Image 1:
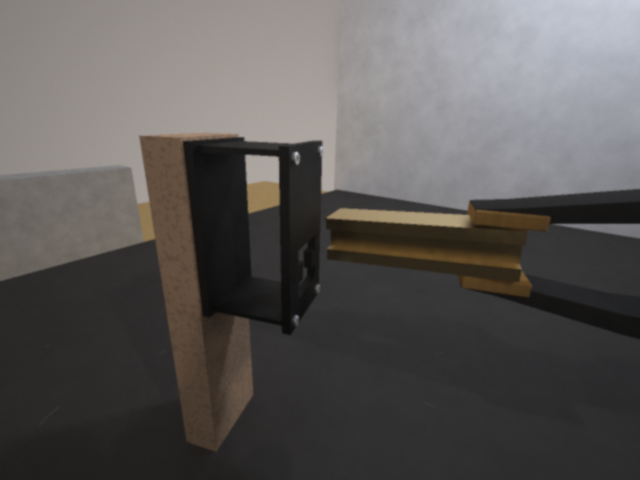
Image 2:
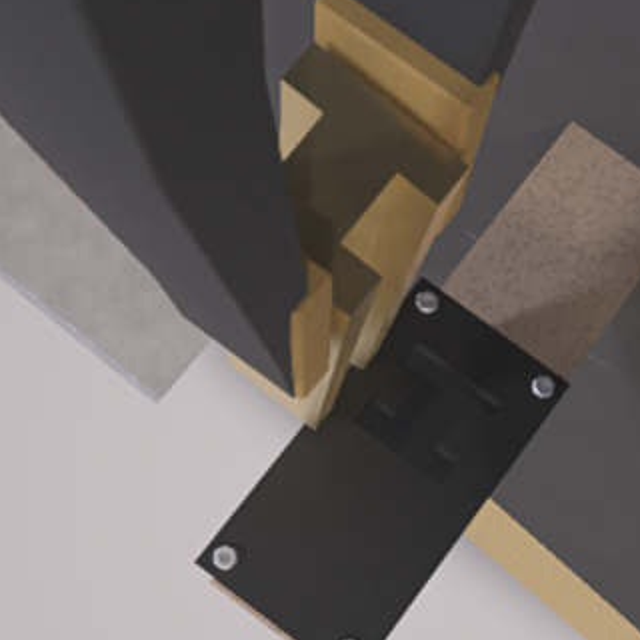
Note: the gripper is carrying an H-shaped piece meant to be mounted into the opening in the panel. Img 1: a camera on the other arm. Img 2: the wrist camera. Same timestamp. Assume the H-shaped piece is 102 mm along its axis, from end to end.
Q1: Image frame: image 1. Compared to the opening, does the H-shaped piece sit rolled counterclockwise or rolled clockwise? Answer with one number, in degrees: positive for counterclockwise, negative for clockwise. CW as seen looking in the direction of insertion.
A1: 0

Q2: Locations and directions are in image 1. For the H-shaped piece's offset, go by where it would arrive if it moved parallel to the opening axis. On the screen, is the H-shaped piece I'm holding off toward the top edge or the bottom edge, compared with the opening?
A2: top

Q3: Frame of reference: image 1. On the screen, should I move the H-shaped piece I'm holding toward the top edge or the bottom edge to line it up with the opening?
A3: bottom

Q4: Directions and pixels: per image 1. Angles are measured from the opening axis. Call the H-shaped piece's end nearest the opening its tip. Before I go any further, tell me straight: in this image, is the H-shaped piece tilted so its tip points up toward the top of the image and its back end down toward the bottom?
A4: No

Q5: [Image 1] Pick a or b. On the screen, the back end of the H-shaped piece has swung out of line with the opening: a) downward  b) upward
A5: b

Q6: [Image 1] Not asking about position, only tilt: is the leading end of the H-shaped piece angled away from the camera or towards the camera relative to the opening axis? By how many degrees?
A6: away, 7°

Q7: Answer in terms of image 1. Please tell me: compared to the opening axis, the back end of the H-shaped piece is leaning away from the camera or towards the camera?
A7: towards

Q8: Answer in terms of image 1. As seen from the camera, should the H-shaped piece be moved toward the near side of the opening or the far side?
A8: near

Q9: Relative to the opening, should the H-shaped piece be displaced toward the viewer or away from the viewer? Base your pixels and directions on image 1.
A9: Toward the viewer

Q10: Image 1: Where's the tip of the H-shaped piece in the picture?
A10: (334, 233)

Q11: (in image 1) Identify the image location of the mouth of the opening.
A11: (307, 265)

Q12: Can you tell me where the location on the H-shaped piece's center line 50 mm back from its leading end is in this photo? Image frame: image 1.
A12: (415, 239)

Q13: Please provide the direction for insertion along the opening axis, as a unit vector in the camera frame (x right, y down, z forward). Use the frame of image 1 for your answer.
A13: [-0.95, -0.12, 0.27]

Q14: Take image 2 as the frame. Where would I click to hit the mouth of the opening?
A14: (428, 412)

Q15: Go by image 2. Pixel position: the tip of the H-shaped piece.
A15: (304, 357)

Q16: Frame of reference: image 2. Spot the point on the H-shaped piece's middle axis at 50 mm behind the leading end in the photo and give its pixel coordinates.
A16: (313, 297)

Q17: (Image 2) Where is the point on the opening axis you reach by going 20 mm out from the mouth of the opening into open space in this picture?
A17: (440, 388)

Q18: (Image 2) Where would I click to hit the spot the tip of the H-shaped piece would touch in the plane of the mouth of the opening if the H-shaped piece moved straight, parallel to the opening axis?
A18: (304, 365)

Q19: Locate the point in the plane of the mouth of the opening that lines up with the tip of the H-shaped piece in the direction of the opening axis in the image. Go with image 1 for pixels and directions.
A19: (324, 231)
